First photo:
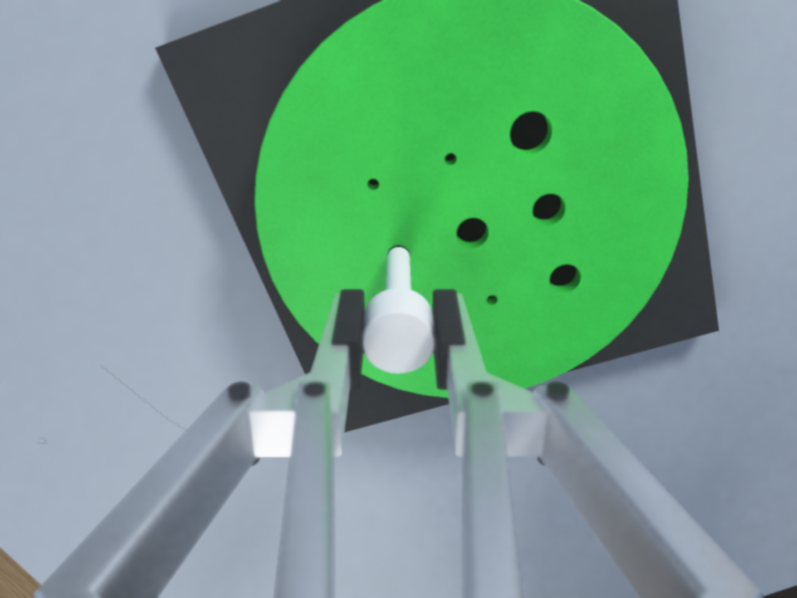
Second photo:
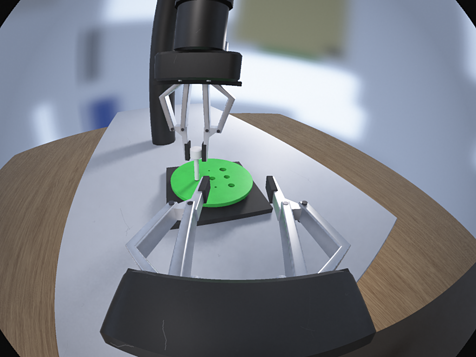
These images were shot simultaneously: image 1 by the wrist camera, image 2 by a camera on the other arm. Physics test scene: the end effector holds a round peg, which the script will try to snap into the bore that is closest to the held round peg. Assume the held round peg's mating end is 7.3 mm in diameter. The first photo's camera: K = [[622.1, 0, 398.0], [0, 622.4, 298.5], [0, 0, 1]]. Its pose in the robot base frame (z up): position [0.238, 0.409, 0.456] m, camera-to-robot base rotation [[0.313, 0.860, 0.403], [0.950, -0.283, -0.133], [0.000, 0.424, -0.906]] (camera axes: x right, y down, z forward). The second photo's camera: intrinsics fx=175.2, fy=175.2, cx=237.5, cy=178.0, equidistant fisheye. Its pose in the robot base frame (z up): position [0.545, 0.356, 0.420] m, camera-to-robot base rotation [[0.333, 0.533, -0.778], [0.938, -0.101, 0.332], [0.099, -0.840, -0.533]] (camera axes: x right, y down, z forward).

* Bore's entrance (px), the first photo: (398, 255)
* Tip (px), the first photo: (398, 257)
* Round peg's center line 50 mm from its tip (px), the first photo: (398, 335)
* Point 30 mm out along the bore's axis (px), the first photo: (398, 293)
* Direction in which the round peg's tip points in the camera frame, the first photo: [0.00, -0.46, 0.89]
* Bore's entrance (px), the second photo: (197, 179)
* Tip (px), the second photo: (197, 179)
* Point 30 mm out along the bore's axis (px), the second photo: (196, 163)
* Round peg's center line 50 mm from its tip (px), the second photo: (196, 151)
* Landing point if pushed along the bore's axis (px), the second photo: (197, 179)
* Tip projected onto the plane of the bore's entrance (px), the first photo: (398, 256)
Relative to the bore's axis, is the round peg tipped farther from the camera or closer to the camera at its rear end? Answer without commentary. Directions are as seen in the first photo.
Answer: Farther
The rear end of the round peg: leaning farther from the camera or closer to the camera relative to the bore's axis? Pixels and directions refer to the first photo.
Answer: Farther
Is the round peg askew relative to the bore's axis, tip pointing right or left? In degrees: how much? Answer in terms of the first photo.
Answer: 0.0°
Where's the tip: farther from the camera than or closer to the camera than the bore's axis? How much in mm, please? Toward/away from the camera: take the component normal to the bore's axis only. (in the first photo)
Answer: 0 mm
